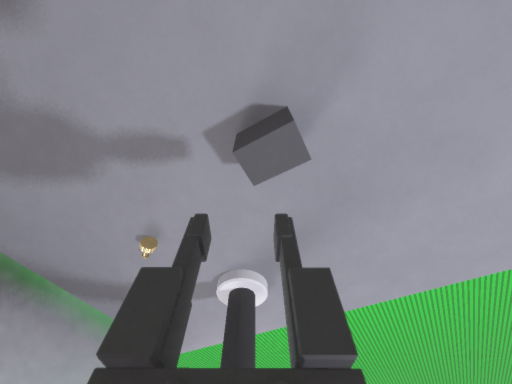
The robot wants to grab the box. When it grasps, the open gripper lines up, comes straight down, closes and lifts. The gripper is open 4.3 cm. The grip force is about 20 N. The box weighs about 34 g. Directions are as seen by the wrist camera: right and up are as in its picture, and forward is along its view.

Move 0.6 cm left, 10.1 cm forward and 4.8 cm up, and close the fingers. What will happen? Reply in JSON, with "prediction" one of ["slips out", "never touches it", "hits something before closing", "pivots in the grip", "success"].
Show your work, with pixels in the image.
Open fingertips: (223, 170) and (261, 170)
Their height above the table: 2.3 cm
Way in: a finger hits the box at (270, 174).
Answer: {"prediction": "hits something before closing"}
